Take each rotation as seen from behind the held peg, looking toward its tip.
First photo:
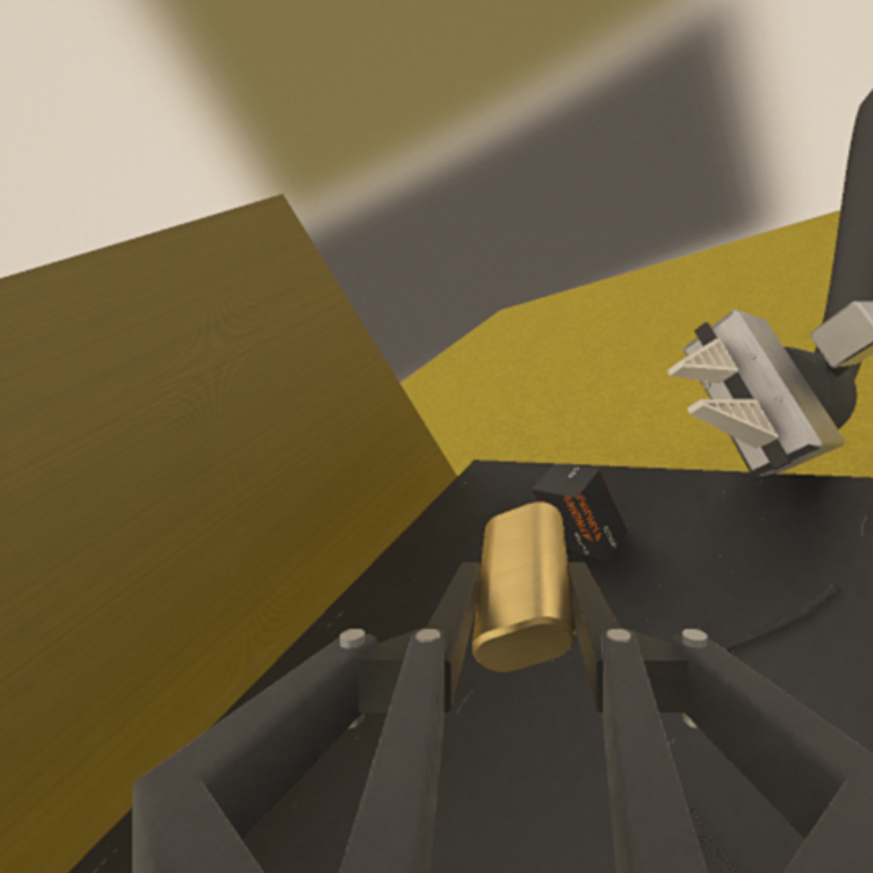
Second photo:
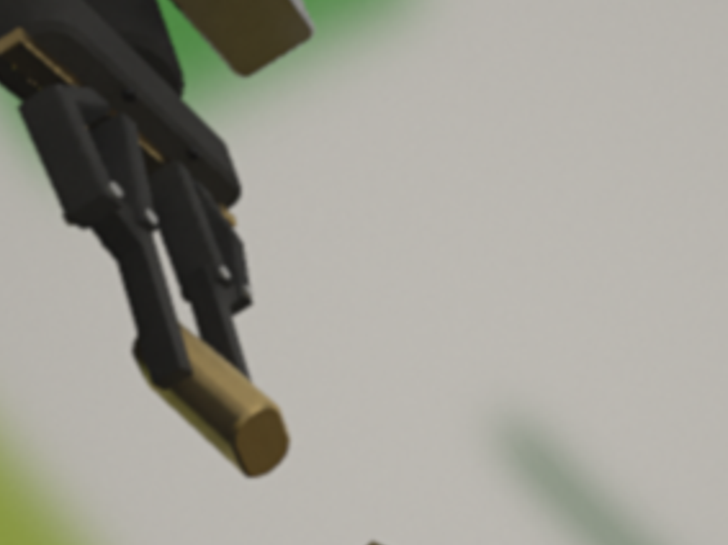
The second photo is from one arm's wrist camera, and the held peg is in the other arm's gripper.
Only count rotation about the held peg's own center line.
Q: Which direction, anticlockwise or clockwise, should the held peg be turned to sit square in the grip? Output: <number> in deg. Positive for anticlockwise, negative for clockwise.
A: -25

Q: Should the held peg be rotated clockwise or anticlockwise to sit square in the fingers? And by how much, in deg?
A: clockwise, 25°
